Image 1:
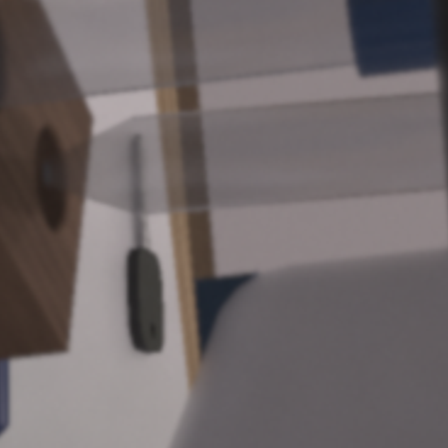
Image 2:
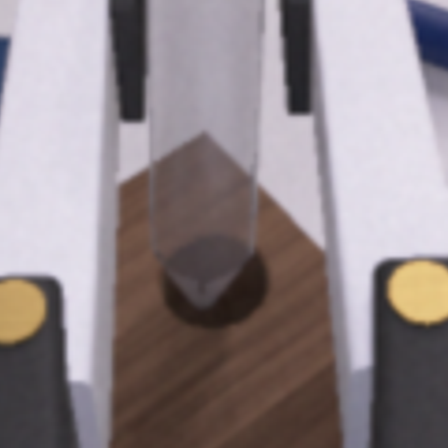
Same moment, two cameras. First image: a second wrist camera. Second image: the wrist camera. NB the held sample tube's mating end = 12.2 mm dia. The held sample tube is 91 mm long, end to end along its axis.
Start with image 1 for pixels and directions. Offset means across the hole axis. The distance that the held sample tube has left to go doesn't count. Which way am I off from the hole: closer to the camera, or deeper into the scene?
Closer to the camera.
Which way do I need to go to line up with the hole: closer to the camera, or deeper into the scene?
Deeper into the scene.
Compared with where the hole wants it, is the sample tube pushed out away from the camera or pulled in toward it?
Pulled in
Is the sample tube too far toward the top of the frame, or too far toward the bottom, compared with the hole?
Too far toward the top
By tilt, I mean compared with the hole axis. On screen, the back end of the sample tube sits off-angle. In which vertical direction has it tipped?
Down
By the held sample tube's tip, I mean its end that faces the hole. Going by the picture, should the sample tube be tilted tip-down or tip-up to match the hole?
tip-down
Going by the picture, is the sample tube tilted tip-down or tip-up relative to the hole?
tip-up
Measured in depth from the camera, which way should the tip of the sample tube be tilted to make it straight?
Away from the camera
